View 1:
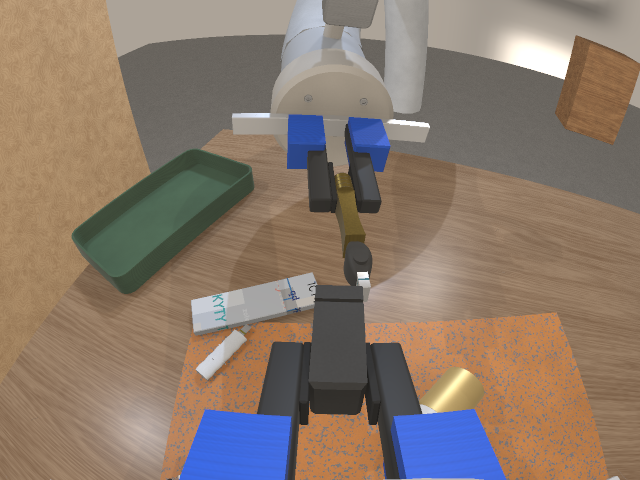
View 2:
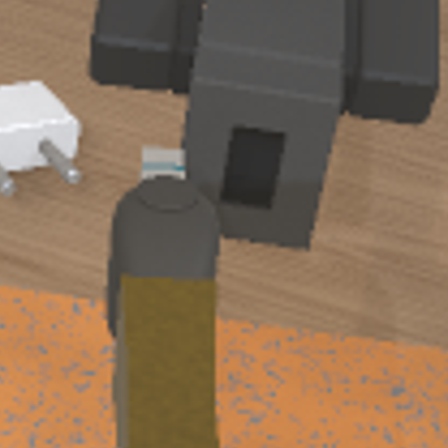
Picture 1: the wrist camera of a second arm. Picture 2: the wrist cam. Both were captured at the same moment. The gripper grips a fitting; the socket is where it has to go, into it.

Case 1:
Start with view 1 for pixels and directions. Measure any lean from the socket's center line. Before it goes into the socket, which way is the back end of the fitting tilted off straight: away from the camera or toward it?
The back end is tilted 5° toward the camera.
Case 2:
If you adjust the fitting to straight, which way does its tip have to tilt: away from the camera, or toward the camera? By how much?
Toward the camera, 5 degrees
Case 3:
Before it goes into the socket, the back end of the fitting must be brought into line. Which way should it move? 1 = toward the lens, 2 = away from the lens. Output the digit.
2
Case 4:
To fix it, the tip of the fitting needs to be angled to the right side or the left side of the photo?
It needs to be angled to the left side.
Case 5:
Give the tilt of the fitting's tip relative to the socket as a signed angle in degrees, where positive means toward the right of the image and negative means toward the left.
+7°
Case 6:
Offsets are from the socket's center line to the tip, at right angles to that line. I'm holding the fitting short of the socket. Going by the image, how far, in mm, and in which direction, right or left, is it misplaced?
9.7 mm, right
